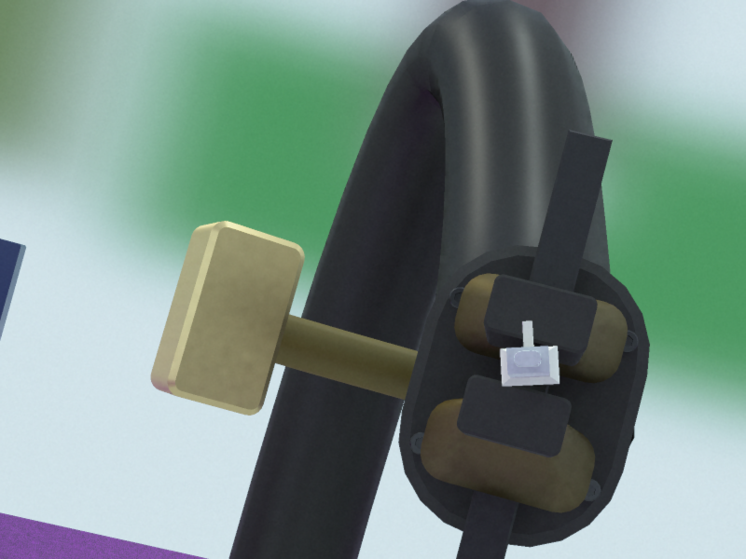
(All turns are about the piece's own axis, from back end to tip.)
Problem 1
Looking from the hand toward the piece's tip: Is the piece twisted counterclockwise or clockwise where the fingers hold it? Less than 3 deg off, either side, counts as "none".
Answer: Clockwise
